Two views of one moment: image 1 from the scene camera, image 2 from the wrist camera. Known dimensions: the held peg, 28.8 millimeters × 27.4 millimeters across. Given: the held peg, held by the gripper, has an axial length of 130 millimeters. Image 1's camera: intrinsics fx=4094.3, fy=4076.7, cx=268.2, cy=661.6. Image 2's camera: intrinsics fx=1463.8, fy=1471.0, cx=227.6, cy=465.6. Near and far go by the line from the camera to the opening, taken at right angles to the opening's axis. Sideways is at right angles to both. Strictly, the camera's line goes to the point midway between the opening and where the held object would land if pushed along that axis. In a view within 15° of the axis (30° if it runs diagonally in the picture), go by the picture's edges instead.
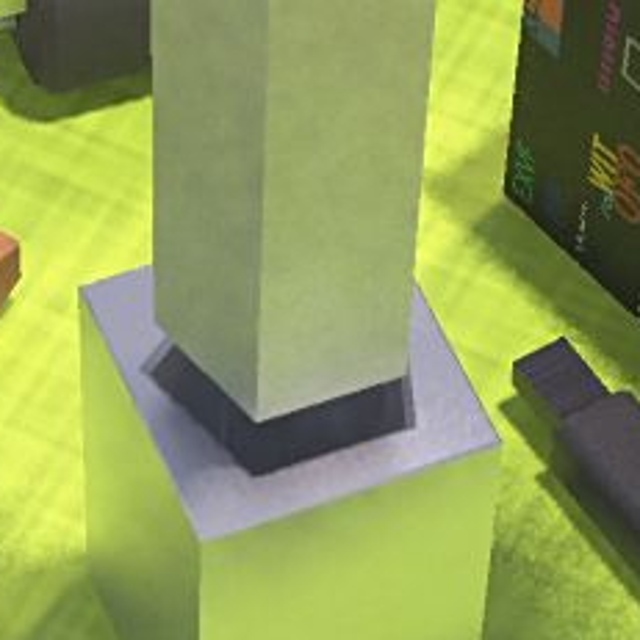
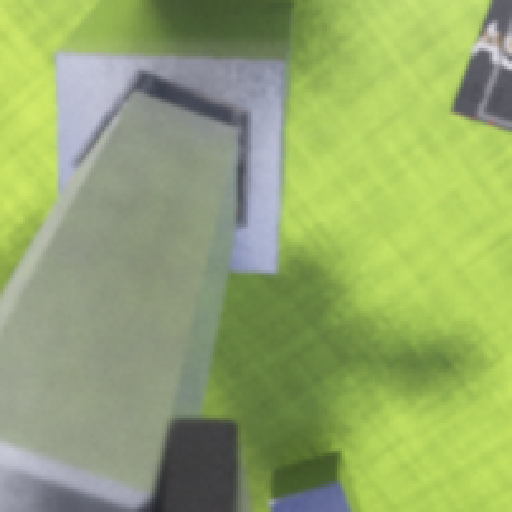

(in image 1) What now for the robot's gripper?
It's lined up and straight, so push it straight in.
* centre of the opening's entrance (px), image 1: (288, 362)
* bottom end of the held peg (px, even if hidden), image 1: (289, 322)
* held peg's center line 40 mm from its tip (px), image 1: (298, 89)
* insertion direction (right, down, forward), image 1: [-0.02, 0.53, 0.85]
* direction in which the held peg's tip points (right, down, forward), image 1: [-0.02, 0.53, 0.85]
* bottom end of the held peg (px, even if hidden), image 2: (163, 178)
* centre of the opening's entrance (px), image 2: (169, 166)
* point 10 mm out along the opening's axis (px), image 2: (163, 183)
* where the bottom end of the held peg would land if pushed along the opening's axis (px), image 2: (167, 166)
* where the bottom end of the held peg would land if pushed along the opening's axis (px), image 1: (287, 360)
